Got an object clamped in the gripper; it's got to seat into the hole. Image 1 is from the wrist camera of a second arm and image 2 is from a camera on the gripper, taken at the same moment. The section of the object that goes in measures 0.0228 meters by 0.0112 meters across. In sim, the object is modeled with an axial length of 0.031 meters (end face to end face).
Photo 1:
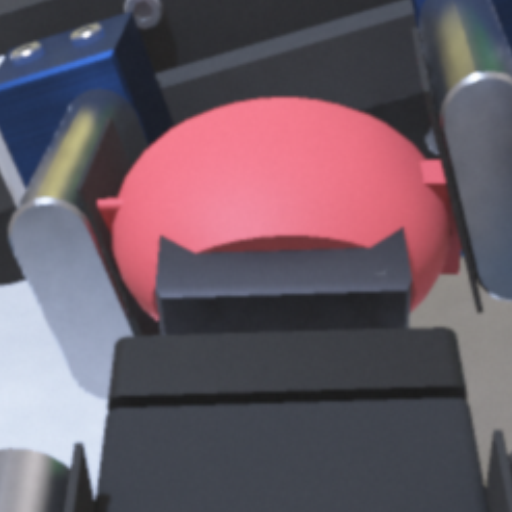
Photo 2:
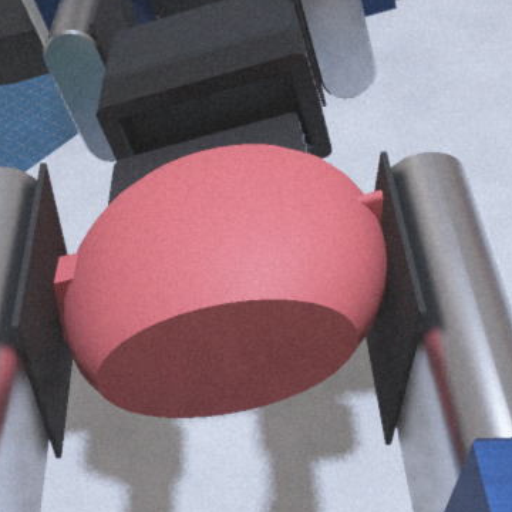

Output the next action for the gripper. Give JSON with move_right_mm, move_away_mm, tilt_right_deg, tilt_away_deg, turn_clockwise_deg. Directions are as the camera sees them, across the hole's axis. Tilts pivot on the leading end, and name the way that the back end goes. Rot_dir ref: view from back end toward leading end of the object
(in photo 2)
{"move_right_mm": 0.0, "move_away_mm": 0.1, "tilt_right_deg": 0, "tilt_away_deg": 0, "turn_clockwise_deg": 0}
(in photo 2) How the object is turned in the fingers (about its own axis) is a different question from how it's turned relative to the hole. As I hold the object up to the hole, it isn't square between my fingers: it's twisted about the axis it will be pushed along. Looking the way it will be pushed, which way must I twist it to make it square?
Clockwise
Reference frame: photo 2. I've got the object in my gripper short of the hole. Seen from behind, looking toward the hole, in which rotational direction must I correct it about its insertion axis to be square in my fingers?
Clockwise
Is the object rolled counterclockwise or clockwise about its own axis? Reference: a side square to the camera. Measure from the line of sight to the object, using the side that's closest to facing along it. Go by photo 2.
counterclockwise
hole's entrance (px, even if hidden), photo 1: [287, 405]
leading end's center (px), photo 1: [285, 340]
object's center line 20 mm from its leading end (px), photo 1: [281, 214]
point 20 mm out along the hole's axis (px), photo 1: [283, 265]
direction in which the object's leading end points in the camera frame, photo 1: [0.03, 0.71, -0.71]
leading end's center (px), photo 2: [217, 170]
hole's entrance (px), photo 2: [216, 133]
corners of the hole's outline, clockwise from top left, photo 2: [118, 121], [290, 73], [311, 145], [148, 188]
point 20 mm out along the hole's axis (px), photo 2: [219, 229]
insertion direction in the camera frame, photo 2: [-0.03, -0.55, 0.83]
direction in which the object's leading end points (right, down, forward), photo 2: [-0.03, -0.55, 0.83]
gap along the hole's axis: 8.7 mm
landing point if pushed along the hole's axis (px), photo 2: [216, 133]
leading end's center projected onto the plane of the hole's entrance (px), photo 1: [287, 405]
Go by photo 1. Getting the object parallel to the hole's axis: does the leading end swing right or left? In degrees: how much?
0°
